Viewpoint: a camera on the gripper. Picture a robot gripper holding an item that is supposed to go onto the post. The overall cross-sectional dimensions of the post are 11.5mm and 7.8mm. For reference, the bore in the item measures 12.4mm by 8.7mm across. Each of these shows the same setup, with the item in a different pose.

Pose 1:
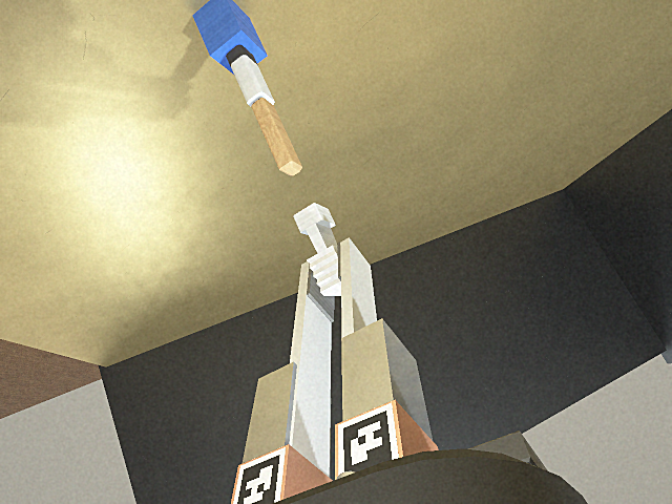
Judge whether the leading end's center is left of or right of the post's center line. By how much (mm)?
0.0 mm
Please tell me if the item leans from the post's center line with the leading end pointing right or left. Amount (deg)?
0°
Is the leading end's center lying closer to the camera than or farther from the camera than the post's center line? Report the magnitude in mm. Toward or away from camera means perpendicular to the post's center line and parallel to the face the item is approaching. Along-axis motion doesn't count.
0.0 mm
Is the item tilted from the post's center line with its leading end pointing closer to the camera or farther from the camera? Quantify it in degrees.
0°
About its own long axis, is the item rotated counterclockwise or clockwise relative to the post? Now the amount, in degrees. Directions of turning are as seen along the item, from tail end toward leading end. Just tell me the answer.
0°
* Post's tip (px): (292, 171)
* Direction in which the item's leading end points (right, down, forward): [-0.40, -0.88, 0.26]

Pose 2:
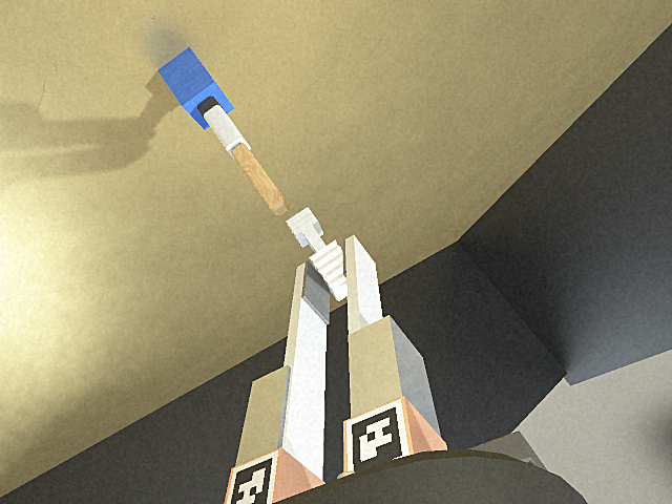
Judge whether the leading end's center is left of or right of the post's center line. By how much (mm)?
4.0 mm right
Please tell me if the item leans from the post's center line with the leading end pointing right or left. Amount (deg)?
0°
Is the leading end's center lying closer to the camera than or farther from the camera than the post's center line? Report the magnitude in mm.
0.9 mm closer
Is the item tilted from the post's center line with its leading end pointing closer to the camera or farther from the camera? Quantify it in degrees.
3° farther
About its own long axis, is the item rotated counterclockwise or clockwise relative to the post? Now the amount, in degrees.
6° clockwise
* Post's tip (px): (282, 210)
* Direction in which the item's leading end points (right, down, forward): [-0.55, -0.76, 0.34]

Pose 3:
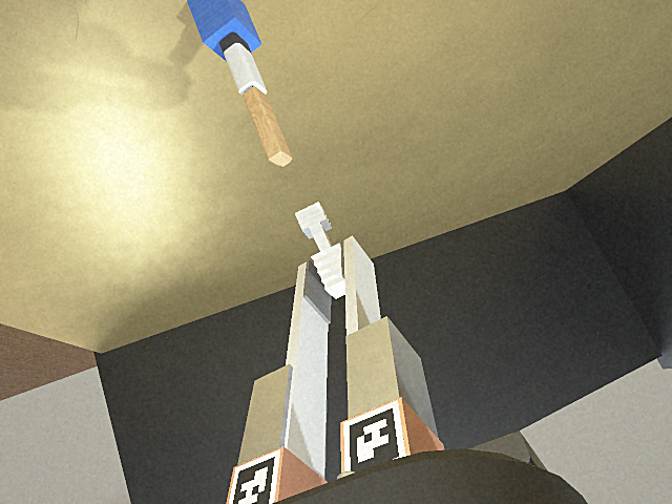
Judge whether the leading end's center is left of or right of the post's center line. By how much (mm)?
3.2 mm right
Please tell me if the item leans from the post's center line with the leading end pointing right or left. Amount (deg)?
2° left
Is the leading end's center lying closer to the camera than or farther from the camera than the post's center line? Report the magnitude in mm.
2.9 mm farther
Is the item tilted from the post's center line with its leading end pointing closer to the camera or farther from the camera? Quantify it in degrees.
1° farther
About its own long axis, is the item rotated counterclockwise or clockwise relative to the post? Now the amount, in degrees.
15° clockwise
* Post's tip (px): (281, 162)
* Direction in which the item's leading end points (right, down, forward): [-0.40, -0.88, 0.26]

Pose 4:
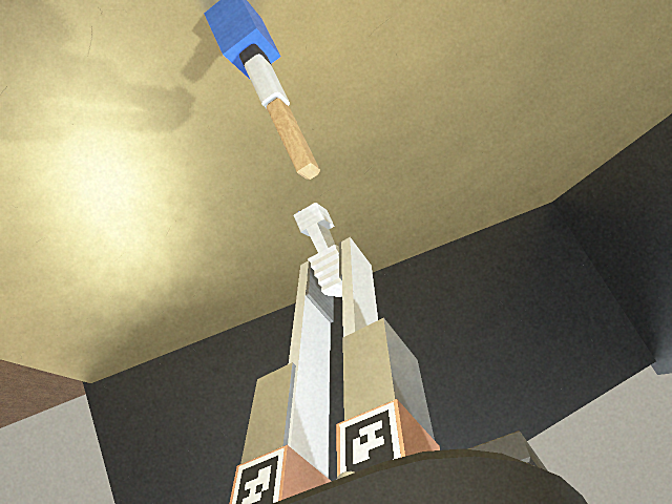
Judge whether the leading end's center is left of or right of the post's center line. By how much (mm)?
7.3 mm left
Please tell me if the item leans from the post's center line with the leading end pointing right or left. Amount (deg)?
1° right
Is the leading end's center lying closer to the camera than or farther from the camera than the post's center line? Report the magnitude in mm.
7.3 mm farther
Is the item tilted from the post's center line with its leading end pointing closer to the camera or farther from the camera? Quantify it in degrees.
1° closer
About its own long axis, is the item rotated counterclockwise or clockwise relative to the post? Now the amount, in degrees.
3° clockwise
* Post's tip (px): (310, 174)
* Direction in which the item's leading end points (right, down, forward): [-0.40, -0.88, 0.26]

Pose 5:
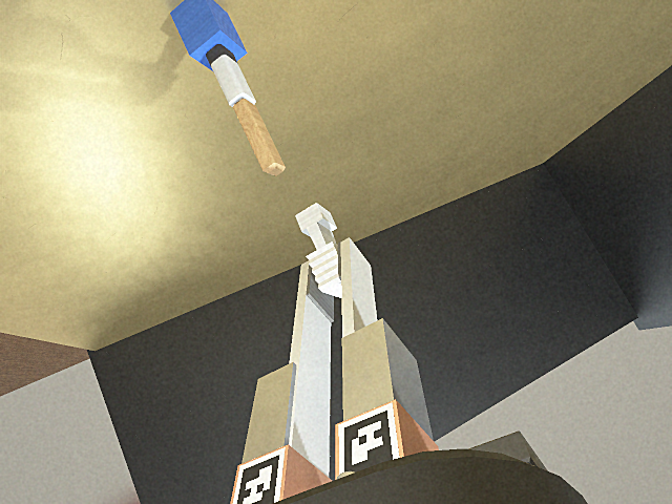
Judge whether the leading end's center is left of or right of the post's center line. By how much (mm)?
7.2 mm right
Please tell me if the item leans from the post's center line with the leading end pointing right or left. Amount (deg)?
3° right
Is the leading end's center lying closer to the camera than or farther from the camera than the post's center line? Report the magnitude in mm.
3.1 mm closer
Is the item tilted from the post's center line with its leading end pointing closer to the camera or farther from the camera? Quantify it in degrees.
11° farther
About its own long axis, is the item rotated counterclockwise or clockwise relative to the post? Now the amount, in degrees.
3° clockwise
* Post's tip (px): (275, 172)
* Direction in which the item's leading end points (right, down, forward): [-0.37, -0.85, 0.37]

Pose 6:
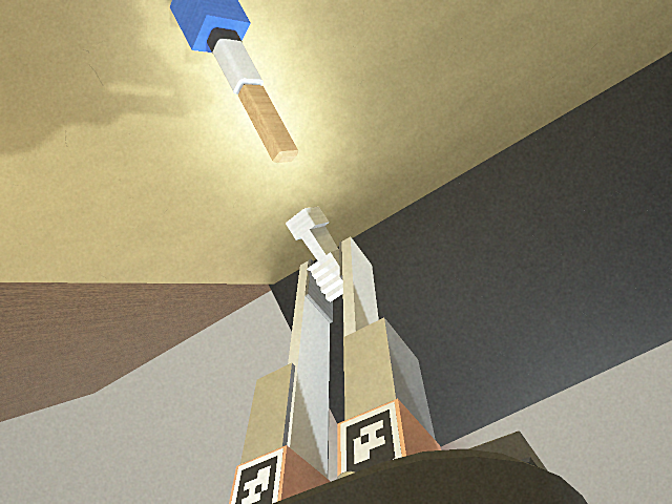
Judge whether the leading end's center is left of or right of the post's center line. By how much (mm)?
5.7 mm left
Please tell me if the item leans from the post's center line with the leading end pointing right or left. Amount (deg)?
5° left
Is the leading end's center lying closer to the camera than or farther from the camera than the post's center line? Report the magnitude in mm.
3.1 mm farther
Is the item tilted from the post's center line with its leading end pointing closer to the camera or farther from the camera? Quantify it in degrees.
6° closer
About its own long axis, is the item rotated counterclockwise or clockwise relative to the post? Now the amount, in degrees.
21° clockwise
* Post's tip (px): (287, 159)
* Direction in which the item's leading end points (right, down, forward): [-0.54, -0.84, 0.09]
